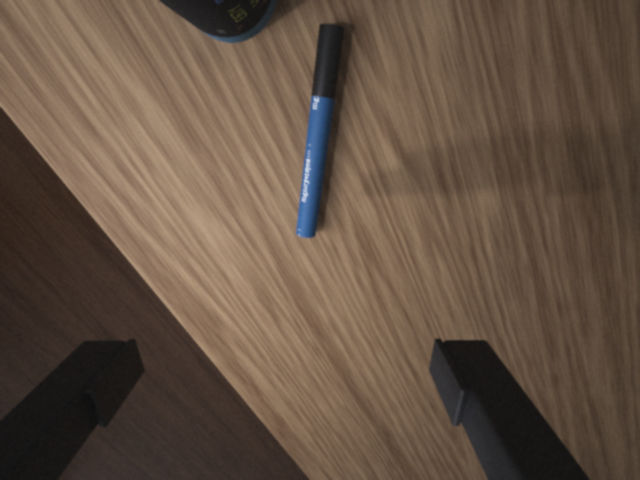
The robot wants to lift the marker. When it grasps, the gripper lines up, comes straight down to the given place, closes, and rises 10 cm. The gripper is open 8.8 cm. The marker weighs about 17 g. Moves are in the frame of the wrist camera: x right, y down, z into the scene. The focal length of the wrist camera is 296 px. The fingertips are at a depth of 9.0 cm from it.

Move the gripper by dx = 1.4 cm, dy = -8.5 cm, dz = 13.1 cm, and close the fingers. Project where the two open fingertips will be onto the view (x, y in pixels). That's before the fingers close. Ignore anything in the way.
(266, 172) and (383, 172)

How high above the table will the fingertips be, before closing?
0.7 cm

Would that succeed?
Yes.
